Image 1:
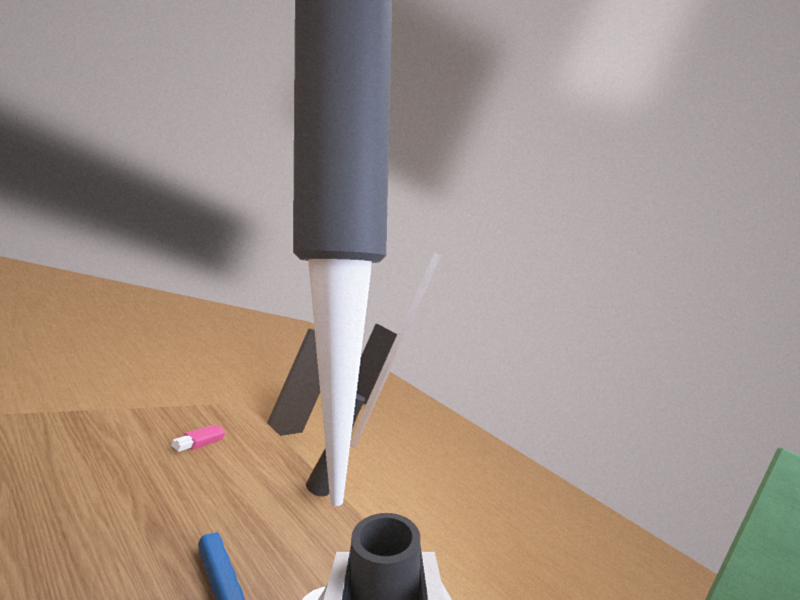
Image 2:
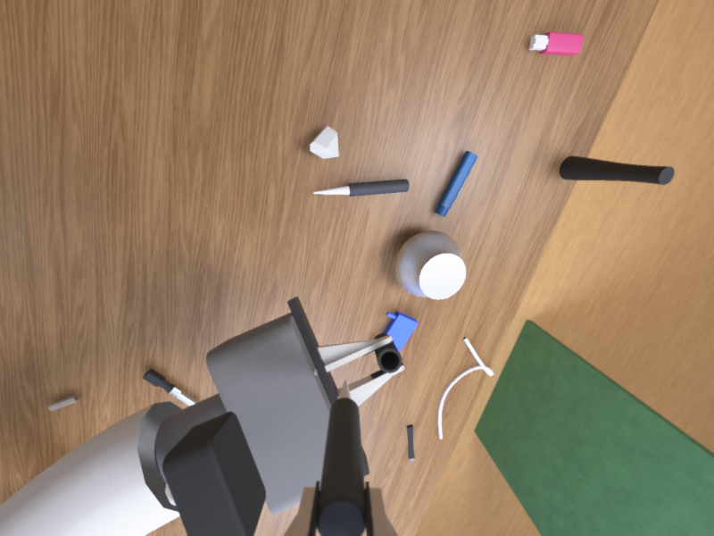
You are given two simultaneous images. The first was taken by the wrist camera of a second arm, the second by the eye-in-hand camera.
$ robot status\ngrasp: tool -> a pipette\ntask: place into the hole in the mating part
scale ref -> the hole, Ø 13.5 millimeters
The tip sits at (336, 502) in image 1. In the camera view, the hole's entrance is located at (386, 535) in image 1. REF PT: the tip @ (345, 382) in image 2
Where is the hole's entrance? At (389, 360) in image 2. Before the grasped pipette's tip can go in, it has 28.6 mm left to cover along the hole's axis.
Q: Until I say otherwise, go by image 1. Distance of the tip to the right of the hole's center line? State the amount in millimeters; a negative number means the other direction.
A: -9.8
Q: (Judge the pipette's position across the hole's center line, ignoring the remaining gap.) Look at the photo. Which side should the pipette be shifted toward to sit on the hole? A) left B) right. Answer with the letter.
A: B
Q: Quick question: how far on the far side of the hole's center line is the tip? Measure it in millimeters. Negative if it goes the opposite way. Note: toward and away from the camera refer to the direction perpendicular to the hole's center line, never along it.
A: -29.6
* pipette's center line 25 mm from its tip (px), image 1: (339, 350)
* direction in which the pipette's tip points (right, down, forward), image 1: [-0.02, 1.00, 0.06]
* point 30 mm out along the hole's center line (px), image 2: (395, 375)
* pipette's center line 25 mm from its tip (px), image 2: (344, 399)
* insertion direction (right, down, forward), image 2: [-0.02, -0.01, 1.00]
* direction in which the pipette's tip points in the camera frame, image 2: [-0.03, -0.01, 1.00]
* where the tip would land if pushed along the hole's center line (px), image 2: (346, 367)
